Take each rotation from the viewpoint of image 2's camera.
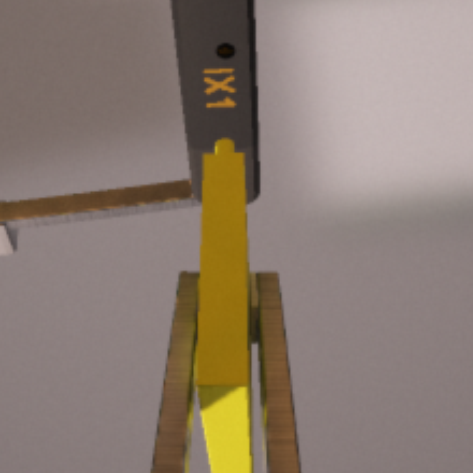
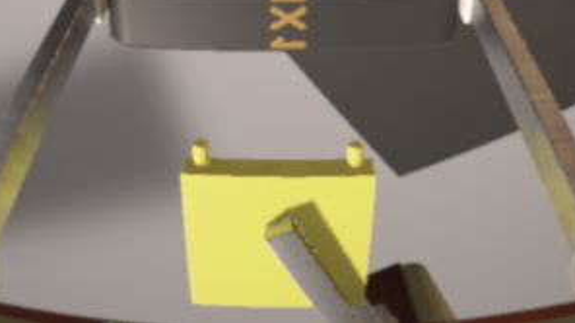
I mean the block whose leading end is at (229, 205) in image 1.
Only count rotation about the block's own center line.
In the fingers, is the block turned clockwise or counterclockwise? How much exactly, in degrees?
3° clockwise
